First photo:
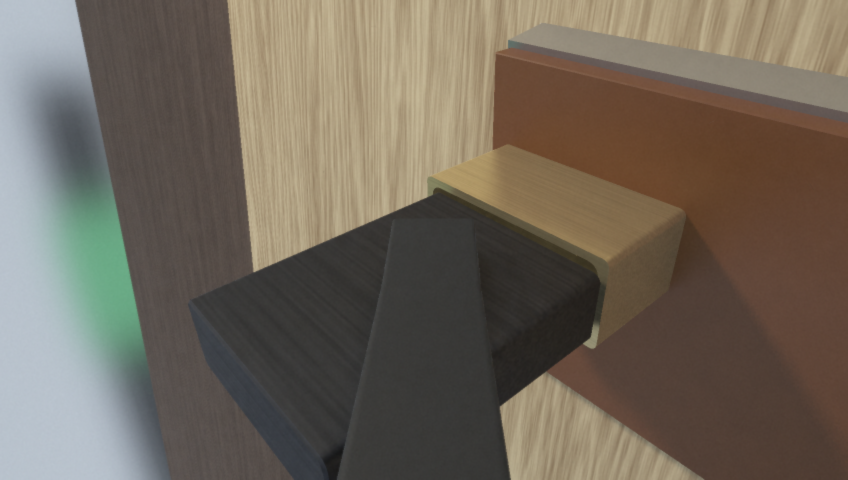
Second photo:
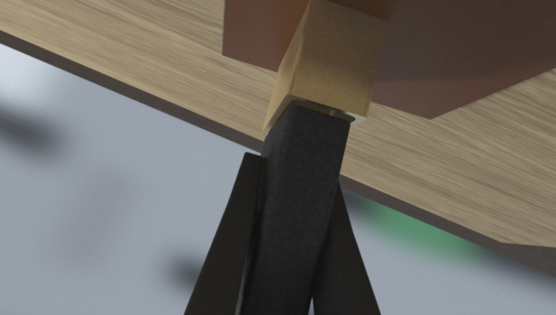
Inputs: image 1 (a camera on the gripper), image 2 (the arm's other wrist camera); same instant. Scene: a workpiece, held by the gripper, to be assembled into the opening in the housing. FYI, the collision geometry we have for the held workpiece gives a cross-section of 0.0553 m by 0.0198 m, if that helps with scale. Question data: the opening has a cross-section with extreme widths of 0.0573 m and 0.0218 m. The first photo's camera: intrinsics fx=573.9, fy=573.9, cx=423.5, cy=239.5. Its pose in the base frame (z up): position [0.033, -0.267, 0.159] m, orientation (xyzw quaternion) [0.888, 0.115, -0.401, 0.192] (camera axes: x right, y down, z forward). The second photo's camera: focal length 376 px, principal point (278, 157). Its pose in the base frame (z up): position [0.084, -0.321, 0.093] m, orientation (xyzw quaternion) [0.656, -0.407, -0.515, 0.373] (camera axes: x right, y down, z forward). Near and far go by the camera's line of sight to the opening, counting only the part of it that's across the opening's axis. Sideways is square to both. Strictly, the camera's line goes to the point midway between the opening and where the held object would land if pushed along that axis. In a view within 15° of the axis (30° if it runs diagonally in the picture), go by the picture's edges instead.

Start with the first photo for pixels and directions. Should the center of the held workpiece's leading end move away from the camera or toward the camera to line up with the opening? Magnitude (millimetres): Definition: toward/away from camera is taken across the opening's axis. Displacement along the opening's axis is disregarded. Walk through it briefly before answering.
The first photo: leading end at (507, 259), opening at (503, 255)
The second photo: leading end at (300, 130), opening at (304, 127)
Let g be the gap along the axis, d the offset away from the first photo's camera, and s the offset downward in the first photo
s ≈ 1.4 mm
In the first photo it looks -0.3 mm out along the axis: 0.78 g + 0.63 d = -0.3
In the second photo it looks -0.9 mm across the axis (right is positive): 0.58 d + 0.82 s = -0.9
Solving: g = 2.5 mm, d = -3.5 mm
So: Away, 3.5 mm

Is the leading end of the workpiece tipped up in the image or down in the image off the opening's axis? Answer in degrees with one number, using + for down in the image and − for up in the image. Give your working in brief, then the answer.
Leading end at (507, 259)
50 mm back along its center line: (347, 349)
If it were straight, that would be at (347, 349)
The difference has a component of 0.0 px up in the image
At about 4.7 px/mm, that's 0.0 / 4.7 = 0.0 mm
Its rear end leans asin(0.0 / 50) = 0° that way
So: 0

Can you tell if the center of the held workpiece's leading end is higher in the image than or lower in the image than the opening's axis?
Lower
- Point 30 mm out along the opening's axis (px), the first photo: (418, 303)
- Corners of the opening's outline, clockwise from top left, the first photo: (432, 184), (599, 266), (588, 339), (434, 247)
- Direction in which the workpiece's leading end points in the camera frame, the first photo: [0.76, -0.37, 0.54]
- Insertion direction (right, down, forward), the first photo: [0.76, -0.37, 0.54]
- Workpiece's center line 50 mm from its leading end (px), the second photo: (267, 265)
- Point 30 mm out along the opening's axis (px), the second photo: (285, 204)
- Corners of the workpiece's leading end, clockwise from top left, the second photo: (293, 104), (350, 121), (306, 149), (266, 137)
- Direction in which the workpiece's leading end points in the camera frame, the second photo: [0.24, -0.95, 0.18]
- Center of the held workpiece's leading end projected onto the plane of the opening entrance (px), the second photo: (302, 124)
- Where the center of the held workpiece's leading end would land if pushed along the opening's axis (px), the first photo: (513, 255)
